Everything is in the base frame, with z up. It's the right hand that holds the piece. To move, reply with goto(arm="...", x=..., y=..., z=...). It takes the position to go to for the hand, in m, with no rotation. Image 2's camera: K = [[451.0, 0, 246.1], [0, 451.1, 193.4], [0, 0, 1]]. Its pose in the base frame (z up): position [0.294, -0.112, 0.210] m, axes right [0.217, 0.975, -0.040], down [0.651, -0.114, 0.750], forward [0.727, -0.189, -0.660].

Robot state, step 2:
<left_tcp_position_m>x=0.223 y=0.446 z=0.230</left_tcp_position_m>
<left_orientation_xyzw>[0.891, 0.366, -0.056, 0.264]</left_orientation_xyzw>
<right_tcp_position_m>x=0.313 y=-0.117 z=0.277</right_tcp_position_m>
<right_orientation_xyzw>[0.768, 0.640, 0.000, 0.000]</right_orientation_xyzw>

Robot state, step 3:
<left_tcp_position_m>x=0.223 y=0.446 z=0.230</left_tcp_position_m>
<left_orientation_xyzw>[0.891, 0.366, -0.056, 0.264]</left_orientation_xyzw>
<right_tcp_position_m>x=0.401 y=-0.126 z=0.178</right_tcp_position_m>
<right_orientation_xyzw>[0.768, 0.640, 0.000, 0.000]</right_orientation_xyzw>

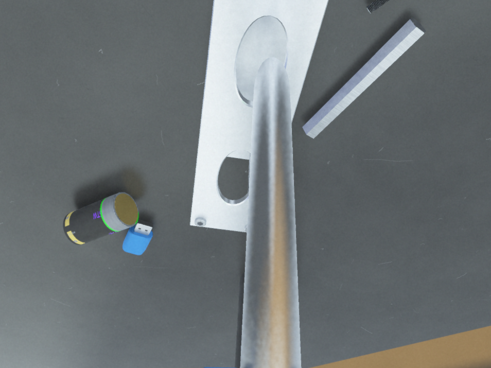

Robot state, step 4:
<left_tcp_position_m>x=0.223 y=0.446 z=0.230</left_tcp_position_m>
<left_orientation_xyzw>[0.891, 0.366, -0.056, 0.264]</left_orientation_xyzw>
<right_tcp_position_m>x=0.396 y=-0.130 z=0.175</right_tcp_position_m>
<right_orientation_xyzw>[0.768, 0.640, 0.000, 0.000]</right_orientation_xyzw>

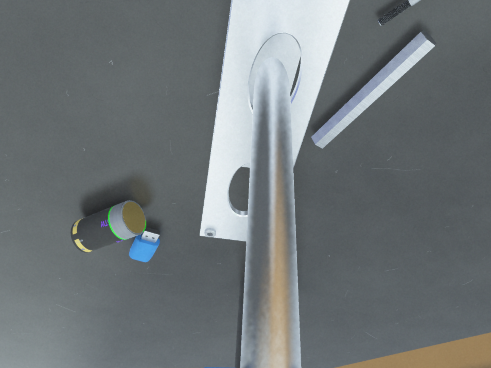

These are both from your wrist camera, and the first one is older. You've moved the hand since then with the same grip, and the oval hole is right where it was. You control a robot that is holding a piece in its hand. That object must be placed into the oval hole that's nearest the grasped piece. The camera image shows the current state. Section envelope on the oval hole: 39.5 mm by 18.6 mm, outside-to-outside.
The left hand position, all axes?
x=0.223 y=0.446 z=0.230
